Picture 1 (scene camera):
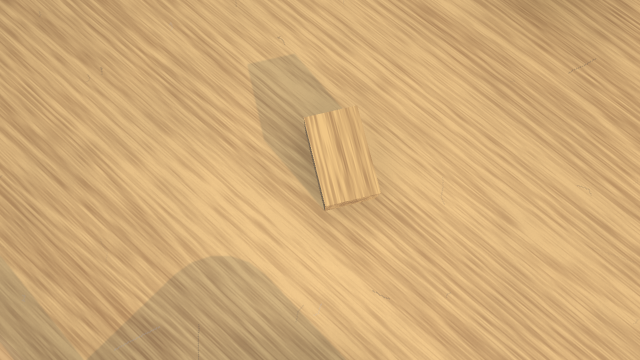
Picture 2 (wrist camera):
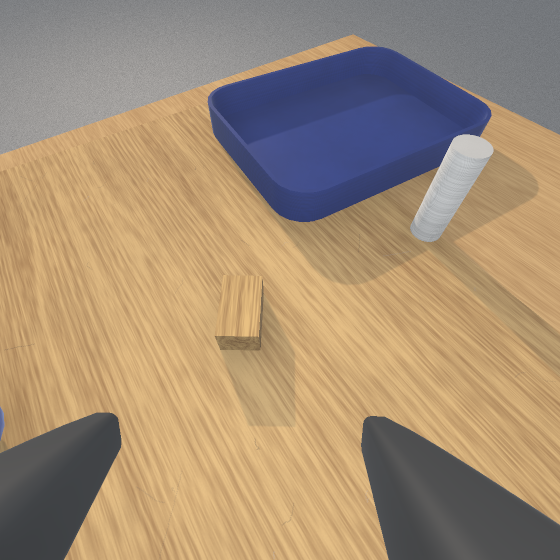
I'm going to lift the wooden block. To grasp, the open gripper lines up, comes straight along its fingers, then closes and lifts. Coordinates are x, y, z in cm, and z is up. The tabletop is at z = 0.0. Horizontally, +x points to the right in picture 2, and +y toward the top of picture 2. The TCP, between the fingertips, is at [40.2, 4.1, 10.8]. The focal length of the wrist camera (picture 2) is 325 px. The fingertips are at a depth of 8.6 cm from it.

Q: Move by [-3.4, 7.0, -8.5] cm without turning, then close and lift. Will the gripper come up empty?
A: Yes.
